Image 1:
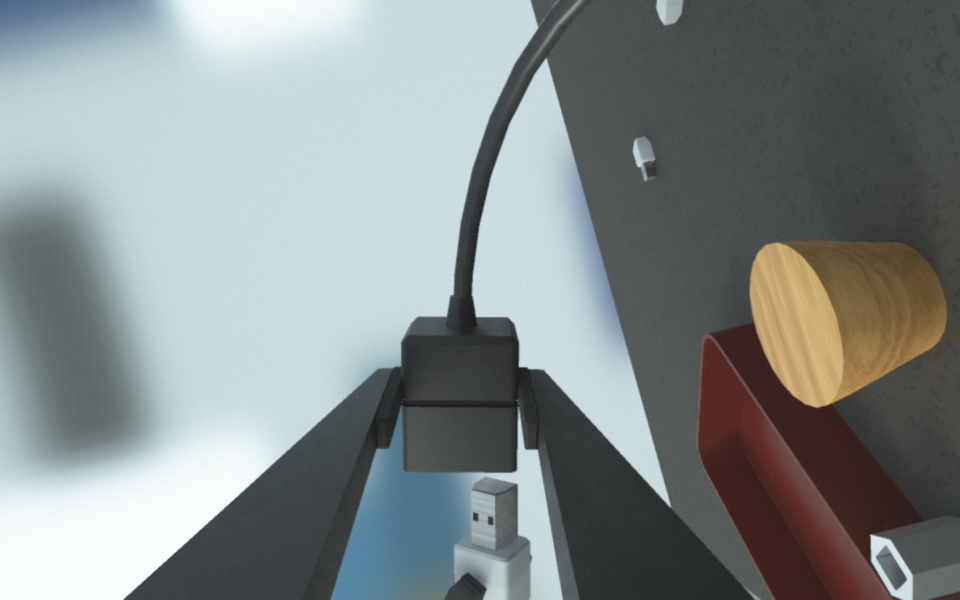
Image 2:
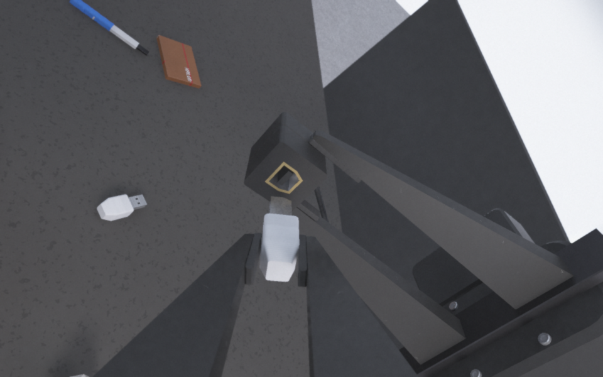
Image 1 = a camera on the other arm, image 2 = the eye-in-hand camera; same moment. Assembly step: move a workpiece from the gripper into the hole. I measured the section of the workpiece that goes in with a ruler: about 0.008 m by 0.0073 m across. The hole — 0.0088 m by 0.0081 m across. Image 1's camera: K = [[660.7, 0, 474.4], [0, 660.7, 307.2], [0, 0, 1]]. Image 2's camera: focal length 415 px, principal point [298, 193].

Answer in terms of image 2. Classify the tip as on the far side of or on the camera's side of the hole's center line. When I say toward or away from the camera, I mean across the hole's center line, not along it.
Far side
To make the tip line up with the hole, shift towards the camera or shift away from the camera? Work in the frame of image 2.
Towards
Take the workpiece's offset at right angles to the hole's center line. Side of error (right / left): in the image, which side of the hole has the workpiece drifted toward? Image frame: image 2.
Left
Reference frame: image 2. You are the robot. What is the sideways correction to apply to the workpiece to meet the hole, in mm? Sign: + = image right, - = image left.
+1.1 mm
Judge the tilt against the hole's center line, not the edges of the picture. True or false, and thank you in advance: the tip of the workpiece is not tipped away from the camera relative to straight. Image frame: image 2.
True
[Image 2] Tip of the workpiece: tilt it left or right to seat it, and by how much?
Right by 2.0°
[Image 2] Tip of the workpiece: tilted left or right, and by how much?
Left by 2.0°
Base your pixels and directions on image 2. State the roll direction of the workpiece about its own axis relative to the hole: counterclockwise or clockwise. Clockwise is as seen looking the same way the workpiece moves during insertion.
Counterclockwise
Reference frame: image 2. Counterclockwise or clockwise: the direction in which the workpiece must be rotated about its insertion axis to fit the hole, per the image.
clockwise
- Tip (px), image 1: [492, 485]
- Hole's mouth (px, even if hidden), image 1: [461, 450]
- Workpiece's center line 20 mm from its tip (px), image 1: [492, 577]
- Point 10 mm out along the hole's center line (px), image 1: [461, 495]
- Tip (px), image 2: [280, 205]
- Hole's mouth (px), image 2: [285, 179]
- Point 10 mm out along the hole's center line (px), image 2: [284, 195]
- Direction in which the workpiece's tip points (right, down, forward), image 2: [-0.02, -0.60, 0.80]
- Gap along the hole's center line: 6.2 mm
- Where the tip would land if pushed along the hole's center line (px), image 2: [280, 195]
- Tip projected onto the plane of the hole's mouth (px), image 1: [492, 457]
